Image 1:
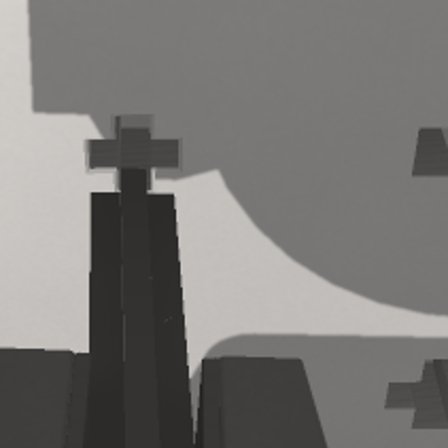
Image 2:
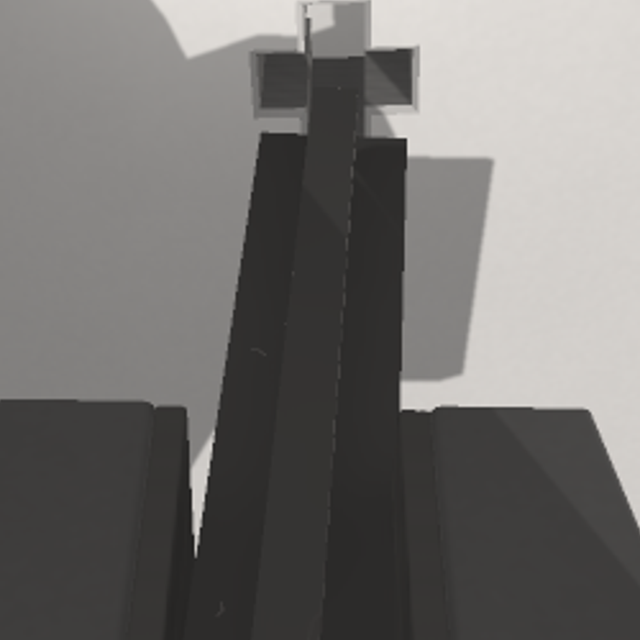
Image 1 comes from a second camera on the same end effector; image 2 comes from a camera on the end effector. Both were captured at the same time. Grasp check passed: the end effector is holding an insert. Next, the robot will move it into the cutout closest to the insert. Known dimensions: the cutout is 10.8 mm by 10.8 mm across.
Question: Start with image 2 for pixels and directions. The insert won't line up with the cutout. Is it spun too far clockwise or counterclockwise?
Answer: It's spun 3° too far clockwise.

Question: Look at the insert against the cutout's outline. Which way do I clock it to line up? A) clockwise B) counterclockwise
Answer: B

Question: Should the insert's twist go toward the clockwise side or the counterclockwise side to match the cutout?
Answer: counterclockwise

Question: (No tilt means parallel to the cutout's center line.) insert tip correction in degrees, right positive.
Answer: -2

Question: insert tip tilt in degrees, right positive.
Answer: 2

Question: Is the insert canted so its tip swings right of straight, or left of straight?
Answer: Right
